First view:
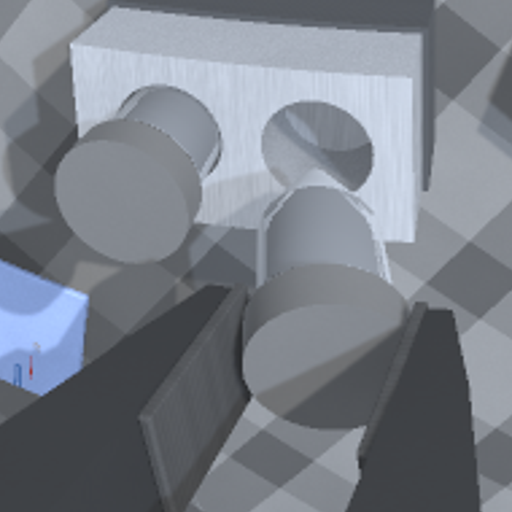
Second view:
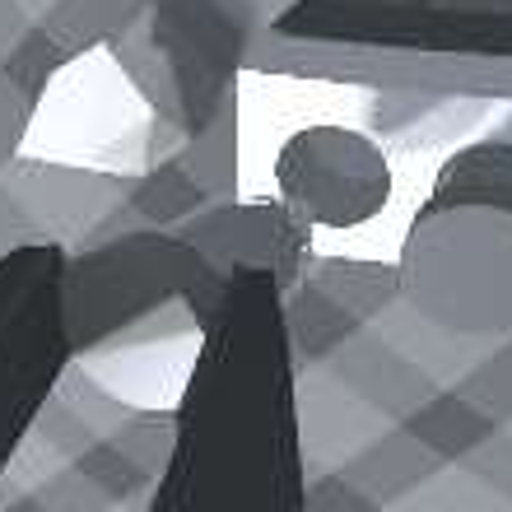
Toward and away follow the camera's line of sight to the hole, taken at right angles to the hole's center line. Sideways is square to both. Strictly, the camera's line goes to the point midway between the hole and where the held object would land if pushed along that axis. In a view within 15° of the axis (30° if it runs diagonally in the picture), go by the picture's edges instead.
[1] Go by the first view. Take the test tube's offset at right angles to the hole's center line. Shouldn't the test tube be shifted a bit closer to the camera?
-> No

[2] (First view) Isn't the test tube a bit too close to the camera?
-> Yes

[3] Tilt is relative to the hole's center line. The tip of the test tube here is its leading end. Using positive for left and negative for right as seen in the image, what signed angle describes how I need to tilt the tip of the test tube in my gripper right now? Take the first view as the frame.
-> -12°

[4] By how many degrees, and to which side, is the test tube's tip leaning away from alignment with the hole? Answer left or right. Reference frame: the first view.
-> 12 degrees, left

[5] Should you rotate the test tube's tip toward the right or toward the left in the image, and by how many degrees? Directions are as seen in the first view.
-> Toward the right, 12°

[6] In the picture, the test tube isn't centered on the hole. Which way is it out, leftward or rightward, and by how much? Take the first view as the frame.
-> Rightward, 1.4 mm
